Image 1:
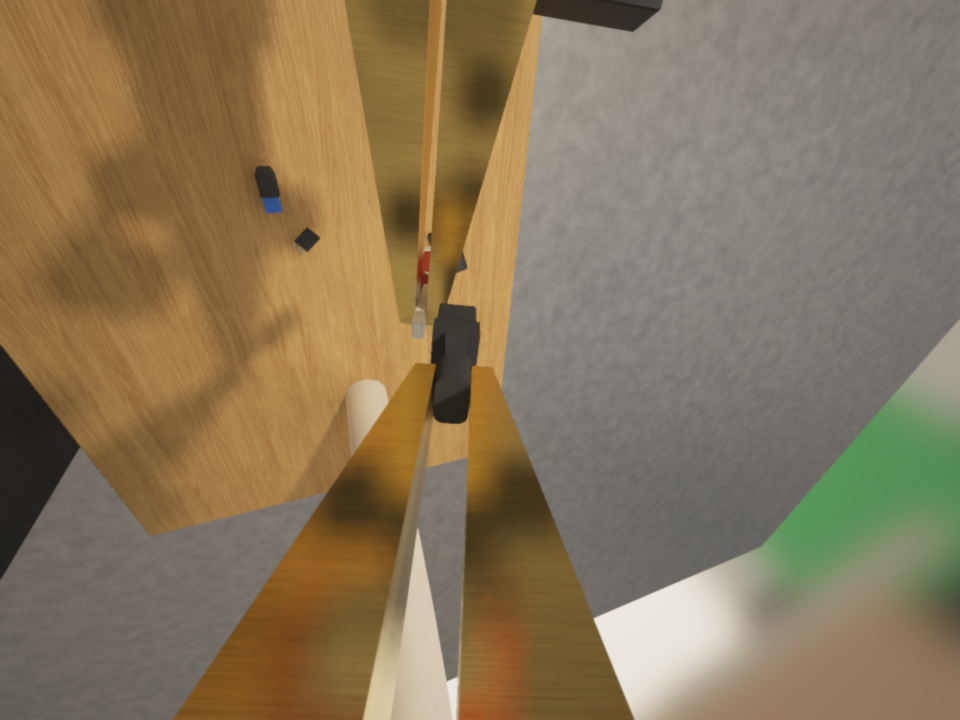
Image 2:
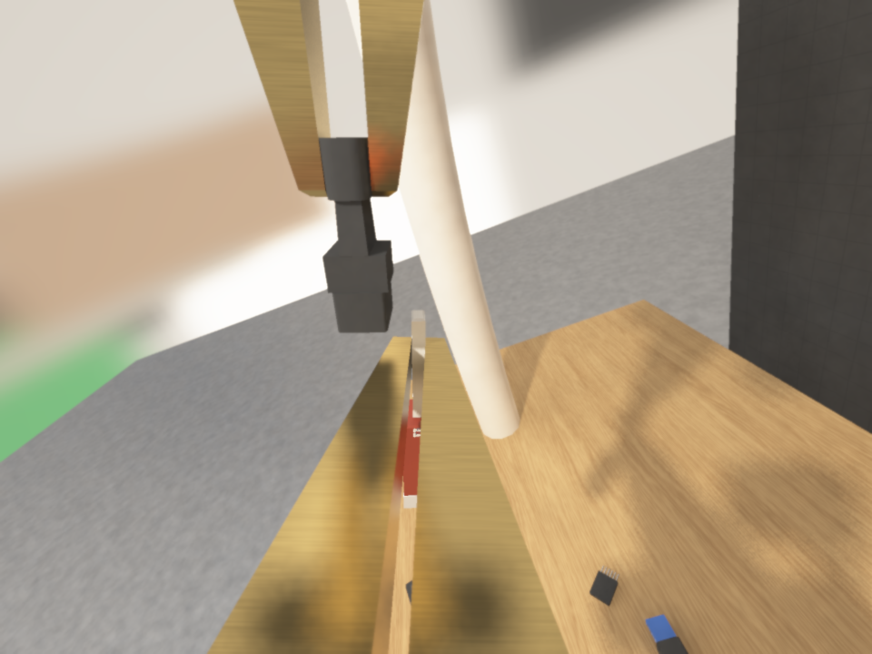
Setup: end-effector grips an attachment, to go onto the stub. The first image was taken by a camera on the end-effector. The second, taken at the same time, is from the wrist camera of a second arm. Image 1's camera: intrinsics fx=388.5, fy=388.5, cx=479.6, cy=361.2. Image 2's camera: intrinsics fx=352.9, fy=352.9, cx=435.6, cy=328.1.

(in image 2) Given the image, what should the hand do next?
Twist the attachment 3° counterclockwise, as seen from its rear end. Move the attachment 15 mm right and 3 mm away from the camera. Then push it straight on.
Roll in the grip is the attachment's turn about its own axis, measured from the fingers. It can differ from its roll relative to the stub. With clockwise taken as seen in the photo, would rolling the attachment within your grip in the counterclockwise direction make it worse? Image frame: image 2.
No
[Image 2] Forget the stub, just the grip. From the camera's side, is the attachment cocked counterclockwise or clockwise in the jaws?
clockwise
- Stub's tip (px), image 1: [417, 331]
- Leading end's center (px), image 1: [456, 324]
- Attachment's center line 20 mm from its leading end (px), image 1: [454, 352]
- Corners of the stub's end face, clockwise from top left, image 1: [413, 324], [420, 324], [421, 338], [413, 338]
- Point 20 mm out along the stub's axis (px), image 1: [408, 361]
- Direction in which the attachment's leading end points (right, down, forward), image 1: [-0.03, -0.54, 0.84]
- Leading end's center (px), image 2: [367, 319]
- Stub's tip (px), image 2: [418, 314]
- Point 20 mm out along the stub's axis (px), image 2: [417, 248]
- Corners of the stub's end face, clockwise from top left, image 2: [413, 310], [422, 310], [423, 318], [413, 318]
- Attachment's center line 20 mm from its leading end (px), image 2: [359, 250]
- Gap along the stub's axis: 1 mm
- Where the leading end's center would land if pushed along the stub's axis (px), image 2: [367, 320]
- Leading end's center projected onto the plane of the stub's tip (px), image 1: [456, 324]
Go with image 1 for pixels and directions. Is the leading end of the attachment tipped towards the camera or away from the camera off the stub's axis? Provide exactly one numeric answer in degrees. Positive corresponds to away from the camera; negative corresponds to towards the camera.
2
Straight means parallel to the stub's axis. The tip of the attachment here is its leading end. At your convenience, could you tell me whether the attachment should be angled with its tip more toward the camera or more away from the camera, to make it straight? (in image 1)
Toward
